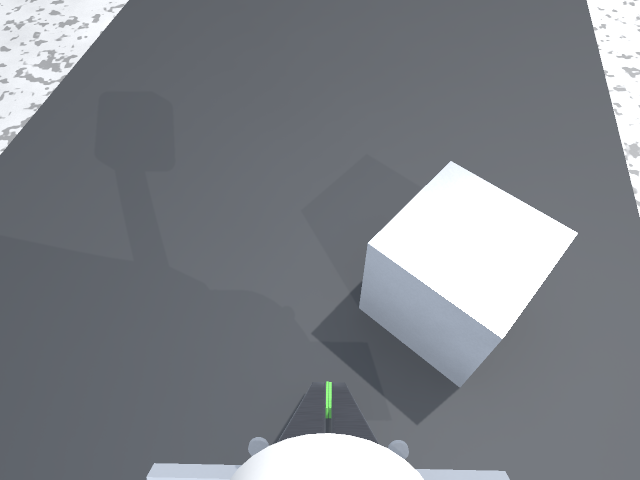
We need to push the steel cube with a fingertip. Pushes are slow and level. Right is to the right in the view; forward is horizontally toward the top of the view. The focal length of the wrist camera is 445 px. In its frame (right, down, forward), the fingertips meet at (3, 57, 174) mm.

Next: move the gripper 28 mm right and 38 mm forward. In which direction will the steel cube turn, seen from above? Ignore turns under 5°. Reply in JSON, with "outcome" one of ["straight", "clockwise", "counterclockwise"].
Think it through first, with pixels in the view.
The push goes from (328, 386) to (392, 299).
In the view, it goes mostly up.
The center of mass is at (455, 275). Projected to the push's height, it's at (444, 297).
The push's line passes left of the center of mass.
Pushing up, left of the center of mass, turns it clockwise.
Answer: {"outcome": "clockwise"}
